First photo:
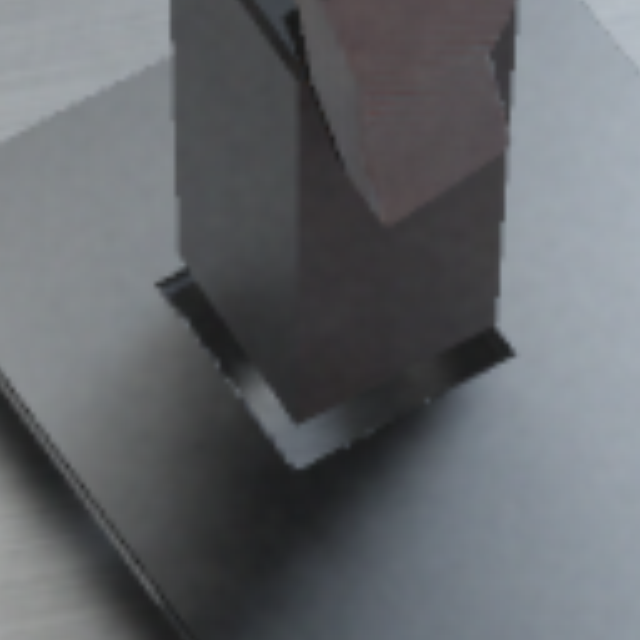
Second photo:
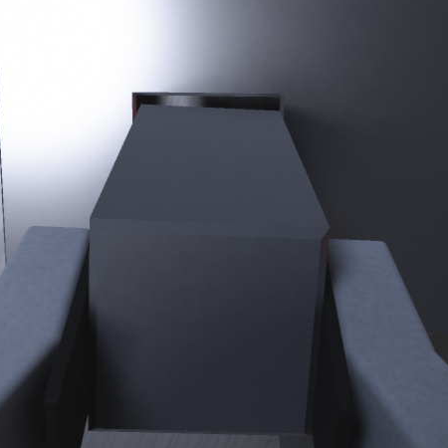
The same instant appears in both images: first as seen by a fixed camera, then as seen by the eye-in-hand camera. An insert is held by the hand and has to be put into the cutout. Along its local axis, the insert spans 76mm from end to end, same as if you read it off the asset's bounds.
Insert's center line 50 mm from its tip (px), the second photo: (206, 258)
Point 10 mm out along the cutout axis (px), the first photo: (338, 274)
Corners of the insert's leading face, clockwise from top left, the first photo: (190, 262), (373, 170), (483, 325), (299, 420)
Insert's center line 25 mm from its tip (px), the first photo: (338, 182)
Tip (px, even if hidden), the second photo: (207, 172)
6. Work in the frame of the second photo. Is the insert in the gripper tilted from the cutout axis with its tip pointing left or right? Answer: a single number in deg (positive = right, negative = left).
0
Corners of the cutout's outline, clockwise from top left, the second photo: (135, 95), (280, 97), (276, 235), (137, 234)
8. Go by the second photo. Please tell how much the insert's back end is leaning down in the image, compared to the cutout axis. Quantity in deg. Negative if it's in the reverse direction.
2
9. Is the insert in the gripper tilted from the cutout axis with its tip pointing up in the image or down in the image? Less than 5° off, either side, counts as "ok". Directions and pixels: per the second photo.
ok
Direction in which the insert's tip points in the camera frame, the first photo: [0.02, 0.45, 0.89]
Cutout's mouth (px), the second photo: (207, 167)
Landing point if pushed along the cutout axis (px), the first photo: (335, 319)
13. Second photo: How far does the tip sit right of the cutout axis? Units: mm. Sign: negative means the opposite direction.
0.0
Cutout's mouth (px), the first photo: (335, 319)
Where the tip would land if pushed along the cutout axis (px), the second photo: (207, 167)
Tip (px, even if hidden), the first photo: (336, 294)
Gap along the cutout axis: 5.6 mm
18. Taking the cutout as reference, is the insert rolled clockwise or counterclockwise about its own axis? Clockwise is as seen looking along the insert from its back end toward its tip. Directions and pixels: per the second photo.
Clockwise
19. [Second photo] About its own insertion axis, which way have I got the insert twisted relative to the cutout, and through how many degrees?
Clockwise, through 2 degrees.
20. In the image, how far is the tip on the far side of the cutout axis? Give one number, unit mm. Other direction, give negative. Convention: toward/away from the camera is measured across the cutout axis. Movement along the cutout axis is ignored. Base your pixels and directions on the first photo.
0.0
